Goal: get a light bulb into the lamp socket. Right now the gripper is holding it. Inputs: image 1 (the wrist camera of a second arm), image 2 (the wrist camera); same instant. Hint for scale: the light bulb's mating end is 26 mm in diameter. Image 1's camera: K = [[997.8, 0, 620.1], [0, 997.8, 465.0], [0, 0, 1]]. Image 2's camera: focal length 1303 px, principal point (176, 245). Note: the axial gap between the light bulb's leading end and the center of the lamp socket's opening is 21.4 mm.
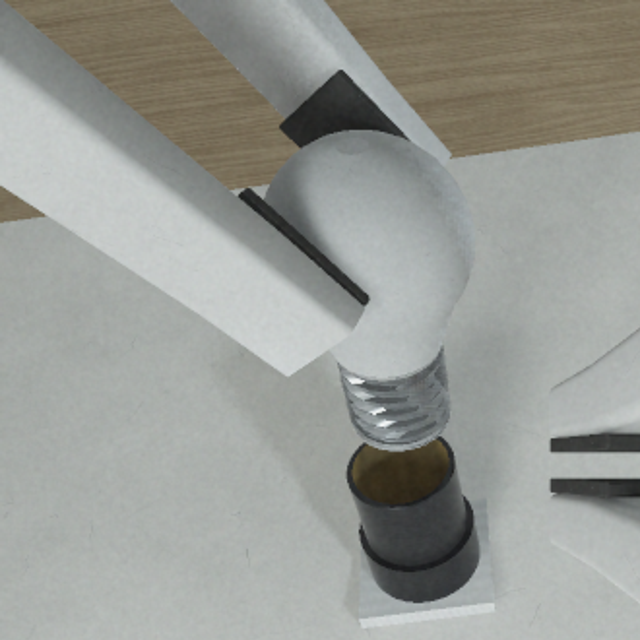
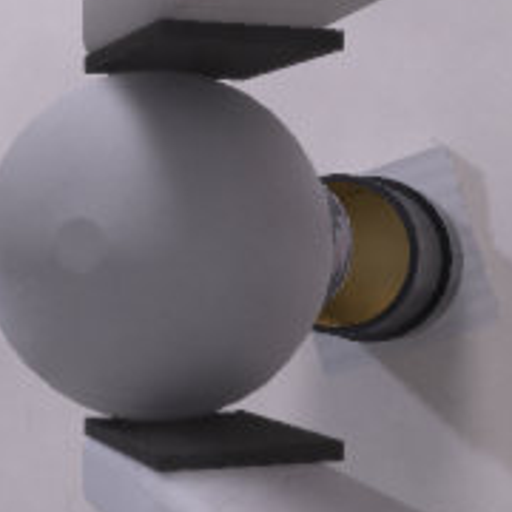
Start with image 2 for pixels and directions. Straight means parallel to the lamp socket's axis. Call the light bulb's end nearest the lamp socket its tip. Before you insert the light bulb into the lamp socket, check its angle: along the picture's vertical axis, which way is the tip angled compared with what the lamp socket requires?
Up
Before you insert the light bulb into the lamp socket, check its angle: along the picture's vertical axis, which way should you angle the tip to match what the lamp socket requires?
Down
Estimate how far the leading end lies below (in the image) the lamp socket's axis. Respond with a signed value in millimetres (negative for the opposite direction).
-0.8
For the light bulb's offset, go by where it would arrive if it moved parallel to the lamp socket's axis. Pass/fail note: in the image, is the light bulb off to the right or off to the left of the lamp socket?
Off to the left
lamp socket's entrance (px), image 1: (400, 466)
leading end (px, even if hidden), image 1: (402, 417)
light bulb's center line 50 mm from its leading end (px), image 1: (372, 258)
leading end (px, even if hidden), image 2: (282, 245)
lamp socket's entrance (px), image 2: (337, 254)
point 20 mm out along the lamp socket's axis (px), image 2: (310, 249)
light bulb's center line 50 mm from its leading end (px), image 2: (170, 245)
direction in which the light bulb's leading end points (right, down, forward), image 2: [0.37, 0.00, 0.93]
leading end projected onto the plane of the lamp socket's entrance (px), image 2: (313, 250)
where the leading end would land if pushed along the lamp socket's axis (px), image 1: (415, 470)
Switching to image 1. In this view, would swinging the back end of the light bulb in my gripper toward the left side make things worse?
No
